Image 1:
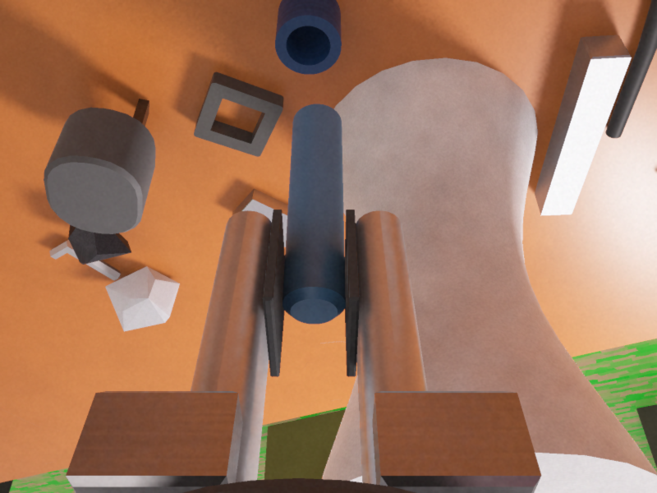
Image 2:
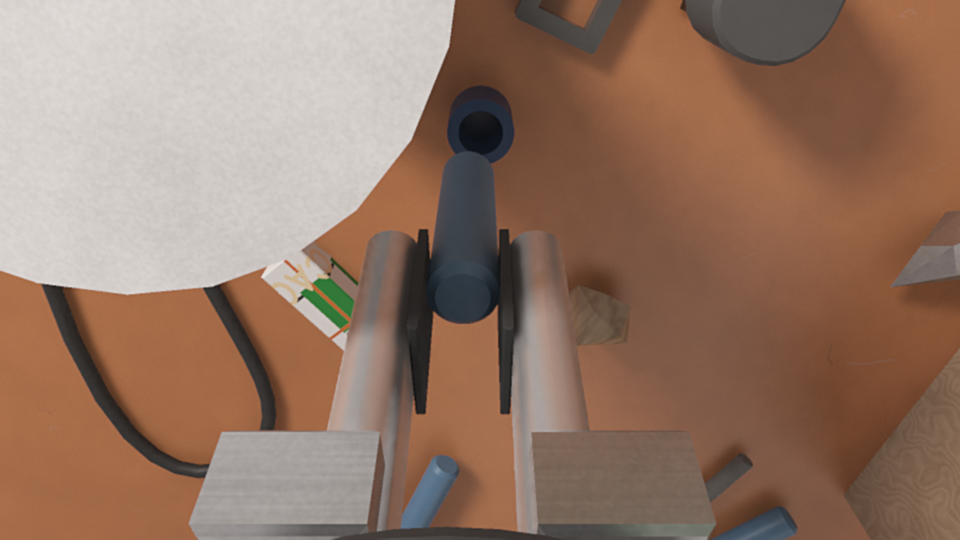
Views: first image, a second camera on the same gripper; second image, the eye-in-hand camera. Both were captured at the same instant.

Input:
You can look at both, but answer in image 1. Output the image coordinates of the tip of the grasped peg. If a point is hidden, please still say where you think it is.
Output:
(317, 119)

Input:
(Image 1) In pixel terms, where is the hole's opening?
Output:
(308, 46)

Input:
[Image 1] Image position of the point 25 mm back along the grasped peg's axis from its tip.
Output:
(316, 180)

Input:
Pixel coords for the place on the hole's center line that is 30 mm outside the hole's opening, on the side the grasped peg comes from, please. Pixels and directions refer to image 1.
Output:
(306, 103)

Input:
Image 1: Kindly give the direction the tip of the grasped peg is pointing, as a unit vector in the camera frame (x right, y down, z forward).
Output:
[0.00, -0.78, 0.63]

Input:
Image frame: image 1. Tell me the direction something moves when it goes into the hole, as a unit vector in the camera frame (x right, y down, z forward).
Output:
[0.00, -0.78, 0.63]

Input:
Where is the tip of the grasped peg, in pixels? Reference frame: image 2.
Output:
(468, 173)

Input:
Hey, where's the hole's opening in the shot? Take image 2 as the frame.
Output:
(480, 133)

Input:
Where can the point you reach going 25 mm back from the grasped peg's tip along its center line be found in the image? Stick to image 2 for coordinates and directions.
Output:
(466, 210)

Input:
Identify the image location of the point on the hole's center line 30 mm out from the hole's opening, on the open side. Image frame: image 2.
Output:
(480, 164)

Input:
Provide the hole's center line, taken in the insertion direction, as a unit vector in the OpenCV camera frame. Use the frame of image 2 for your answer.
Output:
[0.00, -0.48, 0.88]

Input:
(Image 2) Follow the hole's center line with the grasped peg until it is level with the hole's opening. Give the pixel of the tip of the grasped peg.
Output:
(470, 133)

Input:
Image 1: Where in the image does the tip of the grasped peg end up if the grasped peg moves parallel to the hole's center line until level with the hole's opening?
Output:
(318, 46)

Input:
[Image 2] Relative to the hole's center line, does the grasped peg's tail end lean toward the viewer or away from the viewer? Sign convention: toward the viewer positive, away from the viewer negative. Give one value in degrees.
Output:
0
